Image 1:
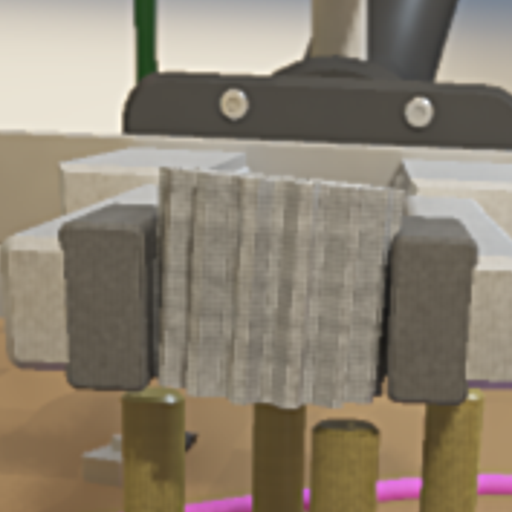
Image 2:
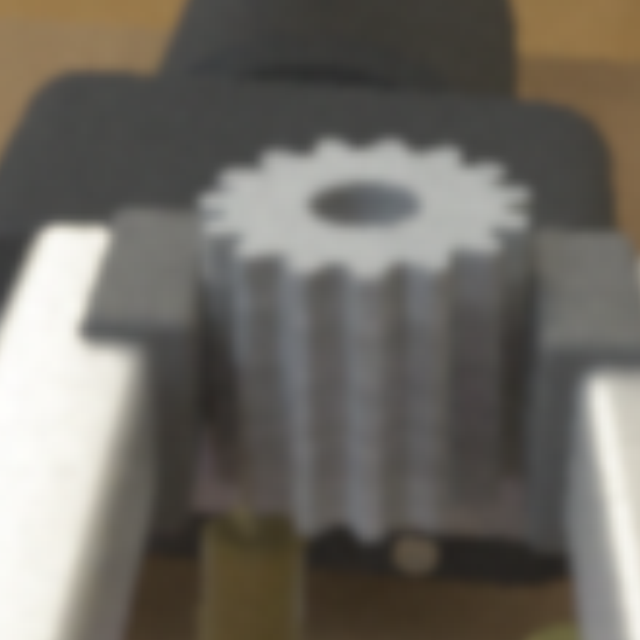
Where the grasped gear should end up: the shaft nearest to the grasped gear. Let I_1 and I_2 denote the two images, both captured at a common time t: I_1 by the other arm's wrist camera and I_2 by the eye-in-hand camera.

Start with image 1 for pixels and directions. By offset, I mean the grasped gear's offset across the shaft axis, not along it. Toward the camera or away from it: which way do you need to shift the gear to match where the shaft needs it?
Away
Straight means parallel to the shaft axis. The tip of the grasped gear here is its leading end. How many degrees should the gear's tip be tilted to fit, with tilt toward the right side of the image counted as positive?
3°
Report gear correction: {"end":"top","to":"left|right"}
{"end":"top","to":"left"}
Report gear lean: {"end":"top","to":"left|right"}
{"end":"top","to":"right"}
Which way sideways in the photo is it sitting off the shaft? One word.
left
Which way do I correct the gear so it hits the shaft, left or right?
right
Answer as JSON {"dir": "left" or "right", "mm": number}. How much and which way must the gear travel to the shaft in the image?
{"dir": "right", "mm": 7.8}
